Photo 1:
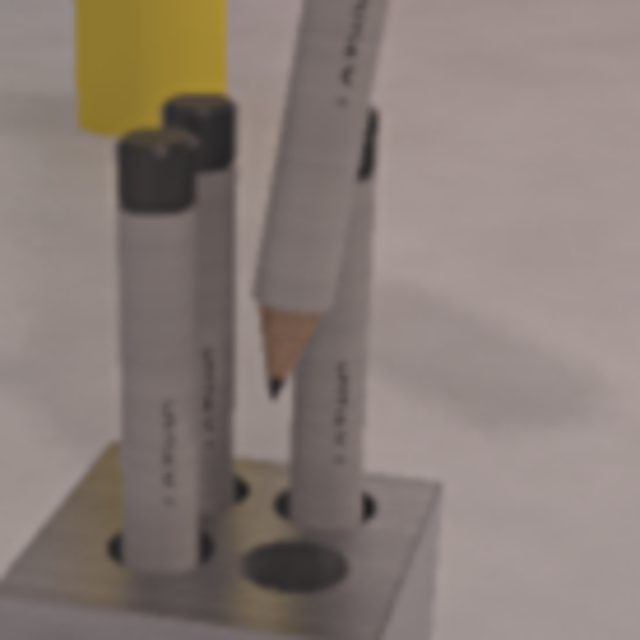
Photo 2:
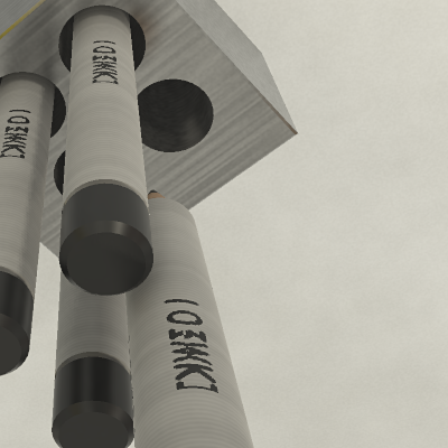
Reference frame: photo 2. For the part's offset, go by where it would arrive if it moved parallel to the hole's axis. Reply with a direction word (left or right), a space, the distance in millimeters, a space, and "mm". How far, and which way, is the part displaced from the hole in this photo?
left 5 mm
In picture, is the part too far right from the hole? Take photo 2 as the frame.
No
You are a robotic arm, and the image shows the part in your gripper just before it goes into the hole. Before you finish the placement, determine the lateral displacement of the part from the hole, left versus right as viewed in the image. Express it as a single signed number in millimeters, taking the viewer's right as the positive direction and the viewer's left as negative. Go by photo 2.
-5 mm
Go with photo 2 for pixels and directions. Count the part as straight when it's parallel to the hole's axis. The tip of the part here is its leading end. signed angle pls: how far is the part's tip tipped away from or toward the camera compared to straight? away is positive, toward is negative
+11°
